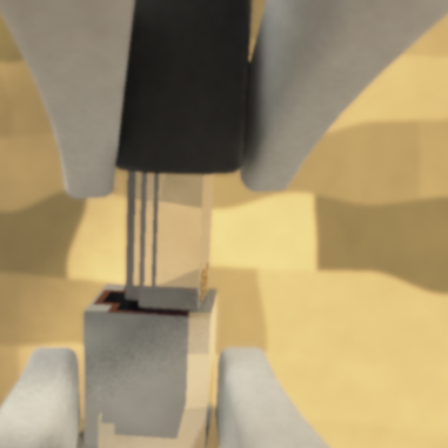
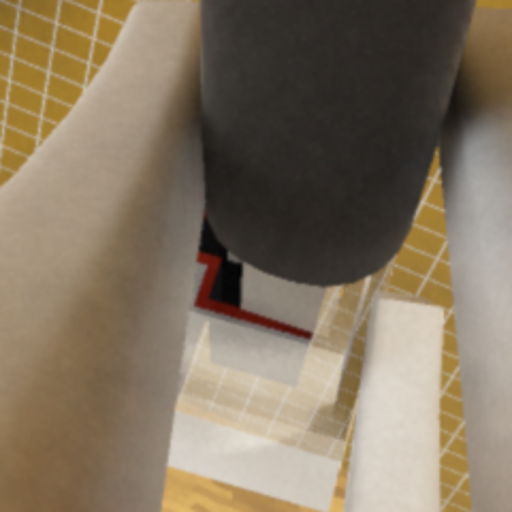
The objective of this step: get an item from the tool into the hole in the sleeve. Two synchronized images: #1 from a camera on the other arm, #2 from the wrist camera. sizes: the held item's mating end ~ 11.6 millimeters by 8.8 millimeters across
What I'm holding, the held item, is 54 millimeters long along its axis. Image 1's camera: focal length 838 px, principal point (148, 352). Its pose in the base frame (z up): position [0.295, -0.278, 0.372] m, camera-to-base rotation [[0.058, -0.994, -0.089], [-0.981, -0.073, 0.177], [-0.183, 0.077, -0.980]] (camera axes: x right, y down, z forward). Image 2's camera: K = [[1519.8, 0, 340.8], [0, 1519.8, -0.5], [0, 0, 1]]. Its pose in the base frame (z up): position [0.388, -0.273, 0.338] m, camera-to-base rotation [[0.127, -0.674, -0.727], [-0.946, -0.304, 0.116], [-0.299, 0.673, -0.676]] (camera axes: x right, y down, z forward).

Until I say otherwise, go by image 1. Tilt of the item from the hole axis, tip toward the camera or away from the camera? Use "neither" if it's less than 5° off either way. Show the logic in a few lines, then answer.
Tip at (175, 299)
30 mm back along its center line: (184, 26)
If it were straight, that would be at (182, 25)
The difference has a component of 0.5 px away from the camera
At about 0.72 px/mm, that's 0.5 / 0.72 = 0.7 mm
Its tail end leans asin(0.7 / 30) = 1° that way, so its tip points toward the camera
Final answer: neither
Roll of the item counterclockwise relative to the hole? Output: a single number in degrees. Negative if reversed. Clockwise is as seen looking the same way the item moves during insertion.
-2
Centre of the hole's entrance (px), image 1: (154, 299)
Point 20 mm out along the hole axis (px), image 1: (158, 125)
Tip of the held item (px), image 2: (309, 253)
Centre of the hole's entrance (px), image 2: (279, 237)
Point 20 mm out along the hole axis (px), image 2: (287, 117)
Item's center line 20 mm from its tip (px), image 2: (326, 129)
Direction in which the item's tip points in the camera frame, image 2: [-0.07, 0.53, 0.84]
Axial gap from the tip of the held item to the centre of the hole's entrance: 0.3 mm
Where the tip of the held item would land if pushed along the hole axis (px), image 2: (309, 255)
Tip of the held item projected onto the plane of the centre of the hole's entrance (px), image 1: (175, 302)
